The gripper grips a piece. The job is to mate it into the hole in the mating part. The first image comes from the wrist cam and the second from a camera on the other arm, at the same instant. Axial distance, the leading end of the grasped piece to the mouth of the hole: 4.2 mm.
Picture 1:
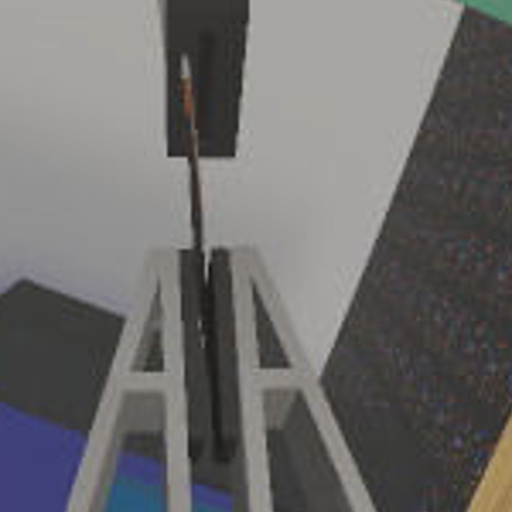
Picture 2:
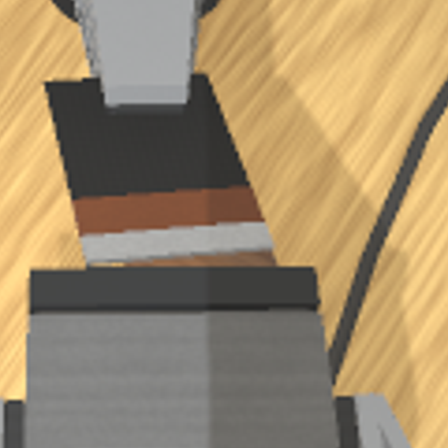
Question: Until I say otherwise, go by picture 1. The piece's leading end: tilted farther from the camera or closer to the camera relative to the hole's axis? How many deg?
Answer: Farther, 10.4°
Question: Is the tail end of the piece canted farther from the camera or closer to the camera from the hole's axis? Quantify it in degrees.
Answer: Closer, 10.4°
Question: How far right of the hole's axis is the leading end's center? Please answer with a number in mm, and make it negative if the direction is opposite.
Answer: -1.5
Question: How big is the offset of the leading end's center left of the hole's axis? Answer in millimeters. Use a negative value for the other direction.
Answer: 1.5
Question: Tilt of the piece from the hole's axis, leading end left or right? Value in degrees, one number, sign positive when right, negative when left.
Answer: -3.8
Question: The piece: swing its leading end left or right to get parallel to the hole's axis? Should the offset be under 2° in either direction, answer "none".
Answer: Right
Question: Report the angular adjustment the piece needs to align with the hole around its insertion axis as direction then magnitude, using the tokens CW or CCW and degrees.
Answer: CW 5.2
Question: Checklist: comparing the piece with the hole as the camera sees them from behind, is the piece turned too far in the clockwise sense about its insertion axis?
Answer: No
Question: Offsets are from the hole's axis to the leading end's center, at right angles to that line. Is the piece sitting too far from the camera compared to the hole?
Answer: Yes
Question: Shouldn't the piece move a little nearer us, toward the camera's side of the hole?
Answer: Yes
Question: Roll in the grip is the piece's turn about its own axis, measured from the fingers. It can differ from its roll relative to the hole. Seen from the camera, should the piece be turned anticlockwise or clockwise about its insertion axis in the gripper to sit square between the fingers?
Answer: Clockwise
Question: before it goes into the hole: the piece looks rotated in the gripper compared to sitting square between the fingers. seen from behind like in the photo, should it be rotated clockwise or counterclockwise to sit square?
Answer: clockwise
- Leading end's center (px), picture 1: (191, 122)
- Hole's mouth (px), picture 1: (203, 91)
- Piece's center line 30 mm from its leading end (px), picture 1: (202, 306)
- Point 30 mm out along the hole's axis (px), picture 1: (197, 292)
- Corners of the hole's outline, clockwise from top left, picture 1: (199, 33), (212, 33), (207, 141), (196, 141)
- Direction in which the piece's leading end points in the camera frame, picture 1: [-0.03, -0.78, 0.62]
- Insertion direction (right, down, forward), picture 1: [0.04, -0.88, 0.47]
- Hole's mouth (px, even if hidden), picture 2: (171, 292)
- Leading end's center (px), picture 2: (182, 255)
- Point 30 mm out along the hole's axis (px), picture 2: (161, 106)
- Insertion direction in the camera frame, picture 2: [0.04, 0.88, -0.48]
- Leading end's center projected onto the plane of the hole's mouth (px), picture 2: (184, 285)
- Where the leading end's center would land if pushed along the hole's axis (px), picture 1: (192, 97)
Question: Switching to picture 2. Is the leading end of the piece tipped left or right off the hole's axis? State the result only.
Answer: Right
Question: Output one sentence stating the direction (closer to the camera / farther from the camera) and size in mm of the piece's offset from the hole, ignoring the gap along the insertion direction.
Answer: The piece is 1.3 mm closer to the camera.
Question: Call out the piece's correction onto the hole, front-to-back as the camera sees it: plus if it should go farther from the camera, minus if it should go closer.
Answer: +1.3 mm
